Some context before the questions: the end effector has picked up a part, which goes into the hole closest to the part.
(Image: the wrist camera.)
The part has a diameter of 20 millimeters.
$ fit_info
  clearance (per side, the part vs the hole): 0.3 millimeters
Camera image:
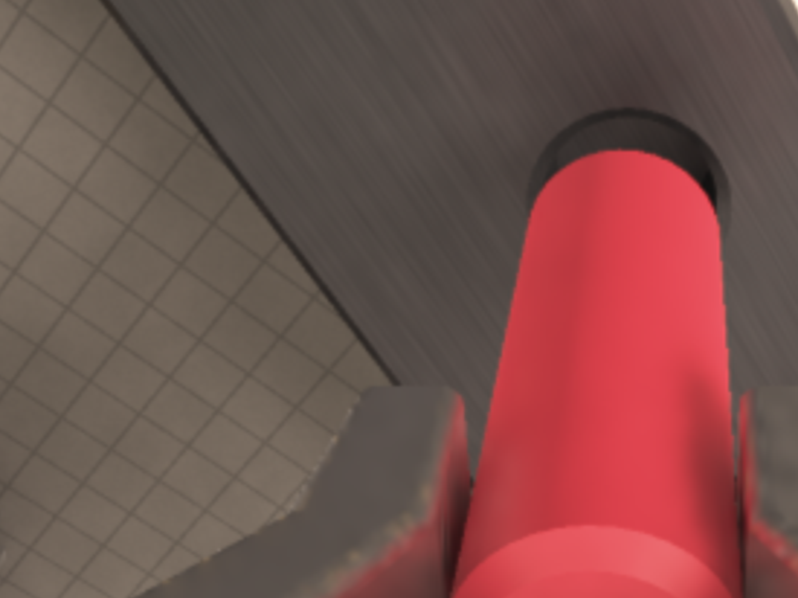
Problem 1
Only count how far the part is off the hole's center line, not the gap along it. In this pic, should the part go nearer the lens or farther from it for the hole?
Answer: Farther
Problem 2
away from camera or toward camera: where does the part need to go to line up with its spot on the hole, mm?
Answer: away from camera, 3.7 mm
